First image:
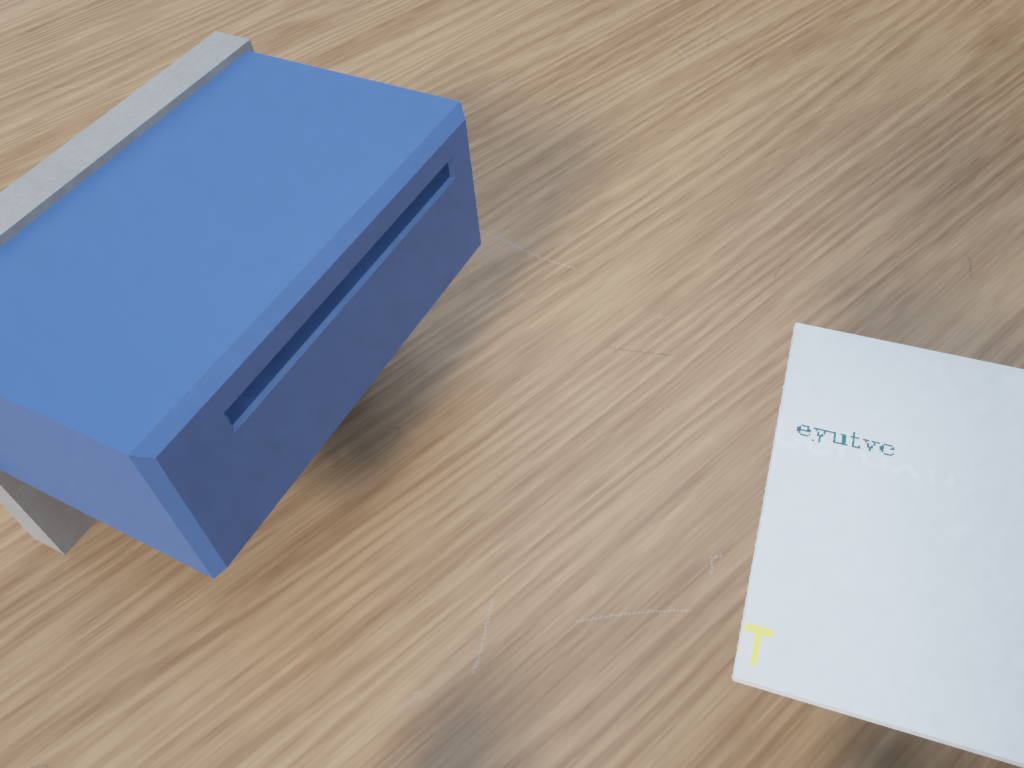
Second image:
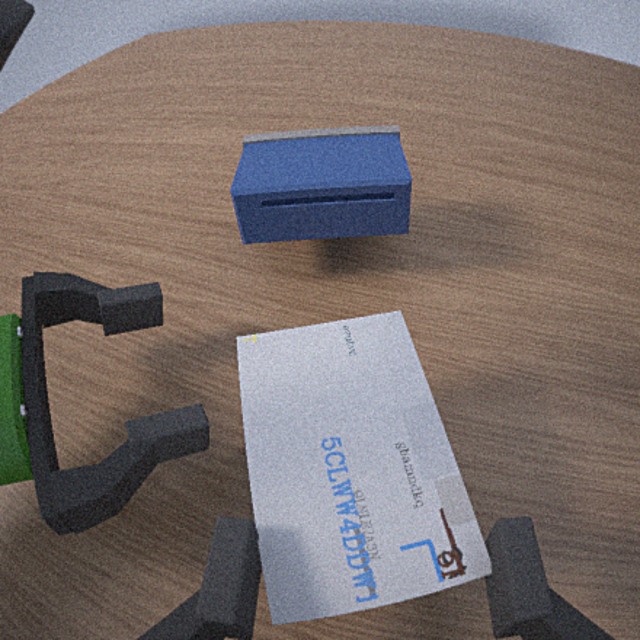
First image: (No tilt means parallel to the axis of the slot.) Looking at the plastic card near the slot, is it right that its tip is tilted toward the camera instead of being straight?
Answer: Yes
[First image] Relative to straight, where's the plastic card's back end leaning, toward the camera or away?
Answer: It's leaning away from the camera.
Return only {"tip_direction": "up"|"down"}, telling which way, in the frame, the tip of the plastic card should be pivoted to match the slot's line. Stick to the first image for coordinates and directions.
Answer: {"tip_direction": "up"}
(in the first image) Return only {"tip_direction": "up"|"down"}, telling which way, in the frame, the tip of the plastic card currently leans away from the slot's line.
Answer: {"tip_direction": "down"}
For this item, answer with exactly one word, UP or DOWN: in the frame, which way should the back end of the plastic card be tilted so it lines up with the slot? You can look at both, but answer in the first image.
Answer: DOWN
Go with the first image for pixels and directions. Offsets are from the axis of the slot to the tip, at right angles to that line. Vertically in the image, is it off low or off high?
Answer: Low
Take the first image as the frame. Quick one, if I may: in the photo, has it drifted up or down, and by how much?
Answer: Down, 6.4 mm
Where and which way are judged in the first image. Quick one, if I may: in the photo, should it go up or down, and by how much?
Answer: Up, 6.4 mm
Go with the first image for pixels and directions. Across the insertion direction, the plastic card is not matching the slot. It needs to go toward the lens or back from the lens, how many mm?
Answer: Toward the lens, 2.0 mm.
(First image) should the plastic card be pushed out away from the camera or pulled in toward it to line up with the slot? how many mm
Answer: pulled in toward the camera, 2.0 mm
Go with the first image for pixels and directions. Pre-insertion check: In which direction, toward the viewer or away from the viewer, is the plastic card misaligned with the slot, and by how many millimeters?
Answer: Away from the viewer, 2.0 mm
